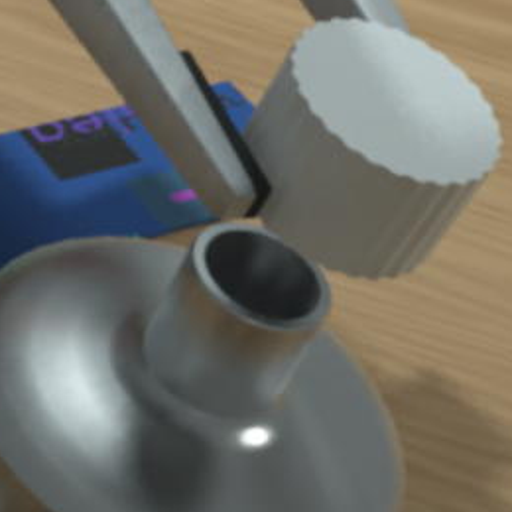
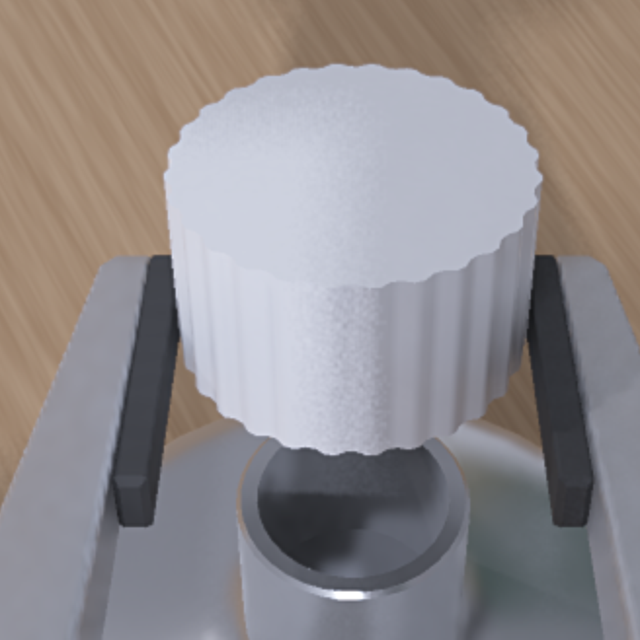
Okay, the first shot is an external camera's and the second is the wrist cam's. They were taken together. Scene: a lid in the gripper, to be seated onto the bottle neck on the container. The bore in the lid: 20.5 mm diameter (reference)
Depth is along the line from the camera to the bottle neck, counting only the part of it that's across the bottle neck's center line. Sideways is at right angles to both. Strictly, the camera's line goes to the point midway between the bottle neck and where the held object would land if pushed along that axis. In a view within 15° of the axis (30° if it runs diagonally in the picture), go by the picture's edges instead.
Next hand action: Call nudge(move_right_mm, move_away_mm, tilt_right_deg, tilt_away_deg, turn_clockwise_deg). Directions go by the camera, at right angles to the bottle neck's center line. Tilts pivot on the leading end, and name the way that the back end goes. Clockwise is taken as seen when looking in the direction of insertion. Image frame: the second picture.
nudge(0.1, -3.6, 0, -3, 0)
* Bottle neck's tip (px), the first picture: (262, 274)
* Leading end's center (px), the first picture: (333, 196)
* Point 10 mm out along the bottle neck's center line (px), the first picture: (296, 214)
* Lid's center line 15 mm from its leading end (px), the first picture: (395, 102)
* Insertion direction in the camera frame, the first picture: [-0.31, 0.61, 0.72]
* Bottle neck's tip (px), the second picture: (353, 495)
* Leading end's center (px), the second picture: (353, 325)
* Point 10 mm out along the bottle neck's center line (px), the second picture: (353, 415)
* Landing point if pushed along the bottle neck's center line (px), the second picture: (352, 460)
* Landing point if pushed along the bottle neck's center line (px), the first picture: (276, 294)
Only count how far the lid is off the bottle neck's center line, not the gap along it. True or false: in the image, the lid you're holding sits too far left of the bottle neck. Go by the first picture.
False
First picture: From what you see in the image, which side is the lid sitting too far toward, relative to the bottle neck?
The right
